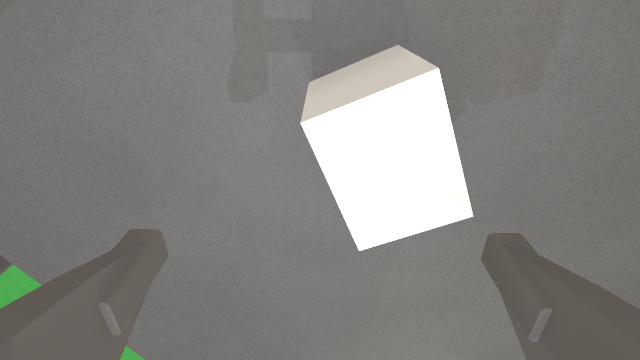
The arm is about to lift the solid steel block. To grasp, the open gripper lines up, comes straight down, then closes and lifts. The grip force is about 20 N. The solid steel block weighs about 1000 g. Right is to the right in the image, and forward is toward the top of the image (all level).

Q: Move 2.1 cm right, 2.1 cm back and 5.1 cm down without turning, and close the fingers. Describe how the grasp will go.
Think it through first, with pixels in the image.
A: Open fingertips: (267, 208) and (471, 210)
Their height above the table: 2.5 cm
Way in: clear.
The fingers overlap it by 3.3 cm from their tips.
They meet a corner or a slope.
That's too steep for friction to hold.
Answer: It slips out as the fingers close.

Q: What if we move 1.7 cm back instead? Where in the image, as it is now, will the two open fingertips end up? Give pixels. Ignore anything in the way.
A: (177, 283) and (471, 287)

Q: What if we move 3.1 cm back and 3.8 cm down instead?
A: (218, 242) and (430, 245)
